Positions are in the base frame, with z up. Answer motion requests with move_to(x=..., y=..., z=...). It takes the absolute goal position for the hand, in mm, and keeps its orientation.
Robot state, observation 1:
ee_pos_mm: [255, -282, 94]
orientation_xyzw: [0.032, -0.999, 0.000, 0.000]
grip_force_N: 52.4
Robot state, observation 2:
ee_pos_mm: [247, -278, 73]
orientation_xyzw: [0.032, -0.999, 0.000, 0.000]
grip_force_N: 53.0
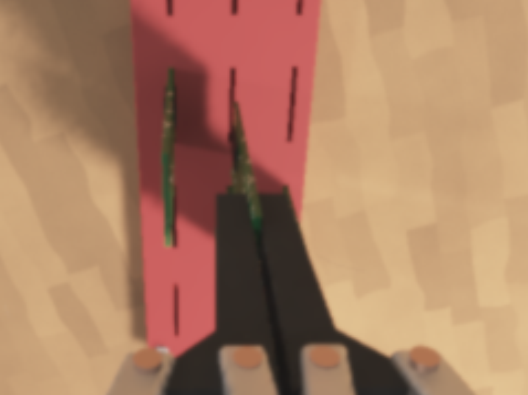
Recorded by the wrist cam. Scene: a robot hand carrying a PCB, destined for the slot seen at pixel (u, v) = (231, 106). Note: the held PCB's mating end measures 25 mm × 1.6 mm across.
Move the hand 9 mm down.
move_to(x=247, y=-278, z=64)
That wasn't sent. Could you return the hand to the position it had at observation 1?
move_to(x=255, y=-282, z=94)
